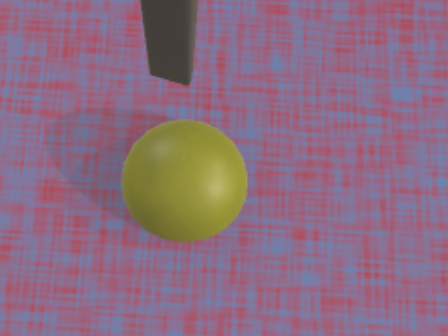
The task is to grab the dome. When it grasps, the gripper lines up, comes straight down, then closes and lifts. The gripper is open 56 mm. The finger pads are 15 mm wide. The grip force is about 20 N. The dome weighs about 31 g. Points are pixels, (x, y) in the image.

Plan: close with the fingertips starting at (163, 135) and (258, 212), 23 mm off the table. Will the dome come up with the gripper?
No.
